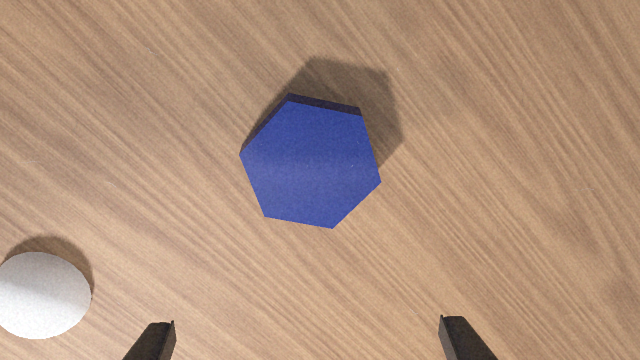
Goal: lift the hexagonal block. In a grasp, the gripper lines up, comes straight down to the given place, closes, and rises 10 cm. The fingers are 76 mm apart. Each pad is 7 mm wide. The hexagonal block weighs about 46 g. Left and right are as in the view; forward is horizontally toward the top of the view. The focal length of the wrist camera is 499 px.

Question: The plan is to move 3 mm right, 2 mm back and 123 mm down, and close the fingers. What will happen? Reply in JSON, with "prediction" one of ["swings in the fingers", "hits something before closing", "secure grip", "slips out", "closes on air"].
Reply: {"prediction": "secure grip"}

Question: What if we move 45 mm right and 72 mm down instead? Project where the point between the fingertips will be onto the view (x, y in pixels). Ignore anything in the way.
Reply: (413, 208)
